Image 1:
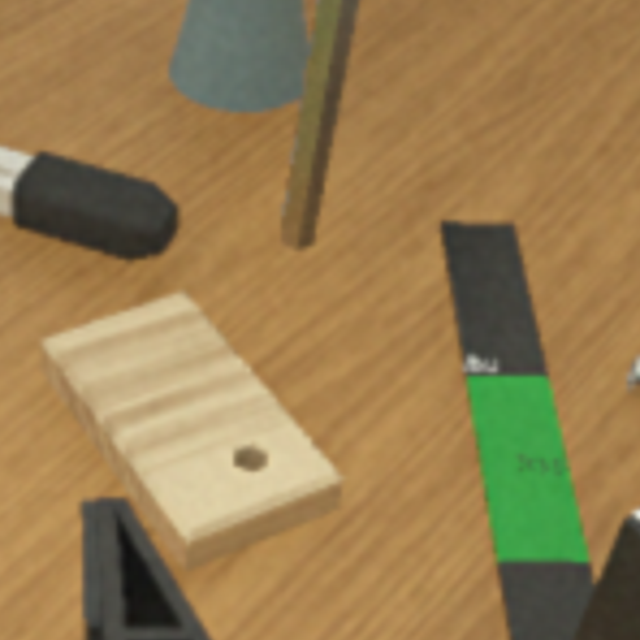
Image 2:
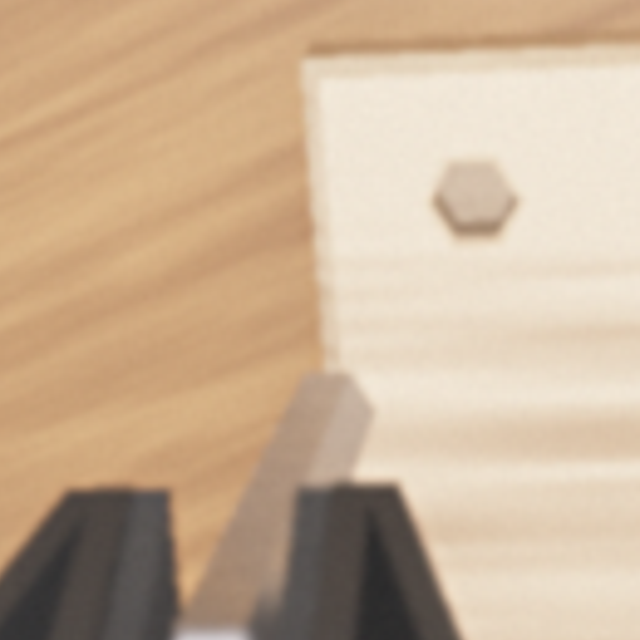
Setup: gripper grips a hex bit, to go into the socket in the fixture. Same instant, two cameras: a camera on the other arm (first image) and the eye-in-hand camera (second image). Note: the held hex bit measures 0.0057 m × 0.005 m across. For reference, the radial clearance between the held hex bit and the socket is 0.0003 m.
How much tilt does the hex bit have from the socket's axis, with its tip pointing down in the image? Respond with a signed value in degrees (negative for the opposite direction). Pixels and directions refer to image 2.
6

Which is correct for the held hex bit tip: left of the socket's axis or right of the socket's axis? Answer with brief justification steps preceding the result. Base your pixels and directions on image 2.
Tip at (330, 410), socket at (473, 202)
Gap along the axis ≈ 39.1 mm
Pushed straight in, it lands at (378, 267)
Its miss has a component of 96.4 px left
Scale that way ≈ 13.74 px/mm
Offset = 96.4 / 13.74 = 7.0 mm
Final answer: Left

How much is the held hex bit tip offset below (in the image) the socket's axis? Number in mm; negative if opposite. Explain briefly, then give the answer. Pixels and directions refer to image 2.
Tip at (330, 410), socket at (473, 202)
Gap along the axis ≈ 39.1 mm
Pushed straight in, it lands at (378, 267)
Its miss has a component of 64.8 px down in the image
Scale that way ≈ 13.55 px/mm
Offset = 64.8 / 13.55 = 4.8 mm
Final answer: 4.8

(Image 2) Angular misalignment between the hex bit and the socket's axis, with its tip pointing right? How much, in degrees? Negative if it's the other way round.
-1
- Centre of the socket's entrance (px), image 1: (251, 457)
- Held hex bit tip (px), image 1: (296, 239)
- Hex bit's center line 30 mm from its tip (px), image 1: (326, 68)
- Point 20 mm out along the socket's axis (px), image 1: (260, 368)
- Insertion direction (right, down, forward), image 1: [0.00, 0.62, 0.78]
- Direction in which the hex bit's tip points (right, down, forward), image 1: [-0.03, 0.54, 0.84]
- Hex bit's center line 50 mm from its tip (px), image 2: (253, 591)
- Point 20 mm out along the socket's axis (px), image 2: (458, 264)
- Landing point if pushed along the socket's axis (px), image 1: (273, 426)

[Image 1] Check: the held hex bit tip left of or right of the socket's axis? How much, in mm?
Right, 3.2 mm

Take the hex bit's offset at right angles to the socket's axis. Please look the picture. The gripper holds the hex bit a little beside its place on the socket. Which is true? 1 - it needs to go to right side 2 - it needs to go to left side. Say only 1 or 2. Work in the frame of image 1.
2
